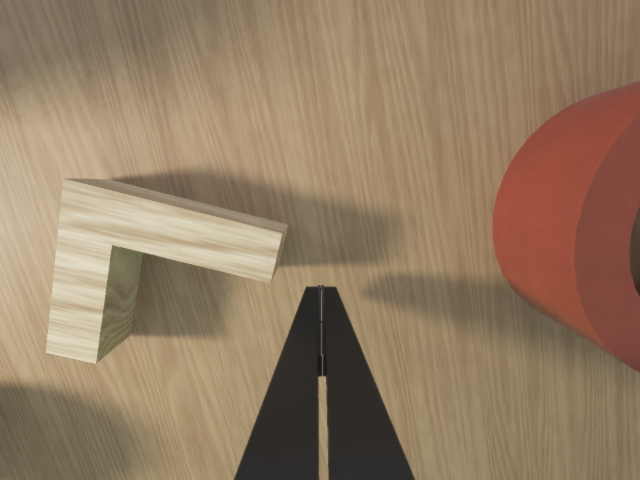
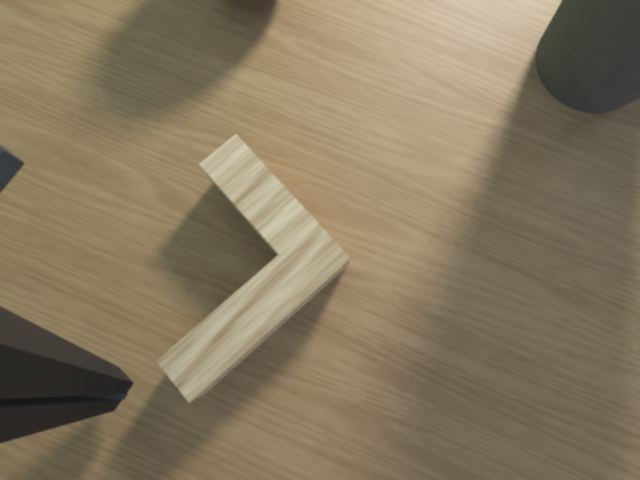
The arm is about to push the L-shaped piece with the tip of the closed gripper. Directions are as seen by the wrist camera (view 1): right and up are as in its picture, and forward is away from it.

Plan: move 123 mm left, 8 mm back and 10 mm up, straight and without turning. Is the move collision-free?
No.
